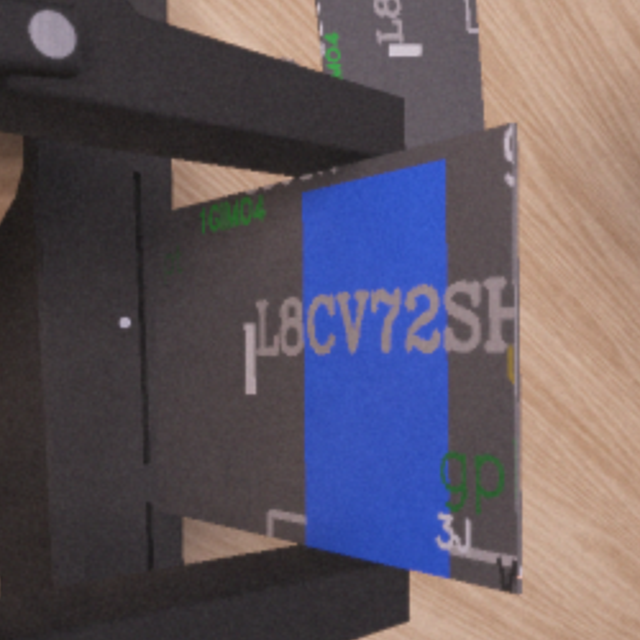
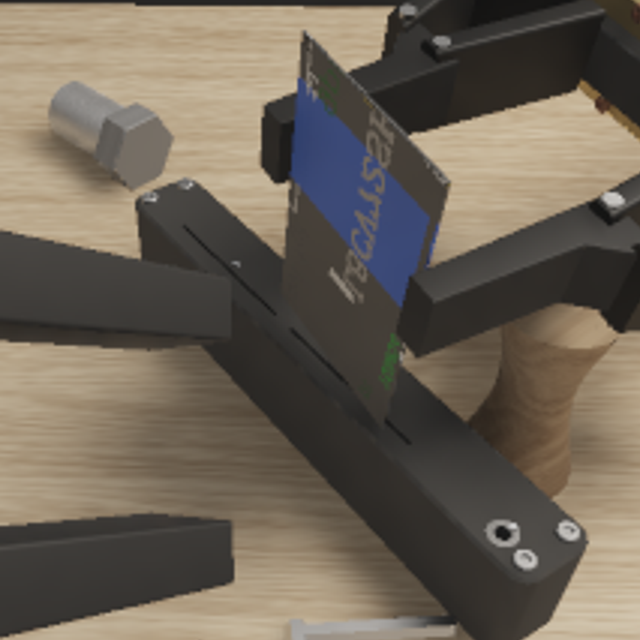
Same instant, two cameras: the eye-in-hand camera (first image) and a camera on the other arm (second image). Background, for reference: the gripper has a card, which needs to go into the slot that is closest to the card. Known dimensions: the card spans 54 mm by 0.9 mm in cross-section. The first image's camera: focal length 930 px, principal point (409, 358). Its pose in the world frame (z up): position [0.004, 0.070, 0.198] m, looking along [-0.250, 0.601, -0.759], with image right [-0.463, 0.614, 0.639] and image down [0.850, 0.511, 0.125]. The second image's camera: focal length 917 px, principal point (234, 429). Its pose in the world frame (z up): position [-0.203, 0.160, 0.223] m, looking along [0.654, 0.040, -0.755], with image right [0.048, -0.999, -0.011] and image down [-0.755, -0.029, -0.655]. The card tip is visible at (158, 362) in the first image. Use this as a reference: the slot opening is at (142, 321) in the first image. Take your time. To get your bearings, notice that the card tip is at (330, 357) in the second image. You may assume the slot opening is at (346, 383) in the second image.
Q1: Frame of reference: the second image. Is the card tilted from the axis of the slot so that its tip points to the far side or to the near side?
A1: Far side
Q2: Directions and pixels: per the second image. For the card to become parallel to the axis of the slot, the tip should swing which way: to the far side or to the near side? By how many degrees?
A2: Near side, 8°
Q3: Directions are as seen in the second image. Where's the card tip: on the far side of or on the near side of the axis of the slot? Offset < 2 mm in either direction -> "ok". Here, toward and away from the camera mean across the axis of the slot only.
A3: Far side
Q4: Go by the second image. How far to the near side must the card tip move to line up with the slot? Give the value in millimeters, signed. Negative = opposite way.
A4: 4.8
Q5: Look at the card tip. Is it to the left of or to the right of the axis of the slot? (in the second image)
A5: Left
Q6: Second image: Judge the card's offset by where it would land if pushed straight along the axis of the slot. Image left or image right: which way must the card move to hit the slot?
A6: Image right
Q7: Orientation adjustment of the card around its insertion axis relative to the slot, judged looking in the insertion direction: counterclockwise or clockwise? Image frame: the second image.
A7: counterclockwise
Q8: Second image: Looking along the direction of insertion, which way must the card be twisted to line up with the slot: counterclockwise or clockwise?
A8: counterclockwise
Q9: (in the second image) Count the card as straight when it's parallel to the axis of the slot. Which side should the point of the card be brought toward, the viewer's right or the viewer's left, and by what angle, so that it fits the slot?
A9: The viewer's right, 2°
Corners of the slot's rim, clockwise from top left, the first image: (133, 176), (140, 177), (150, 458), (143, 459)
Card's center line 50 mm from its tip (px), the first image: (326, 360)
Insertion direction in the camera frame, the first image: [-0.64, -0.13, 0.76]
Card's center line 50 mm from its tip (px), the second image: (351, 228)
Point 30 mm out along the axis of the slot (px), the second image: (356, 302)
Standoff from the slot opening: 4.6 mm
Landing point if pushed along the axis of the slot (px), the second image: (329, 369)
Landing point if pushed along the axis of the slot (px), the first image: (147, 359)
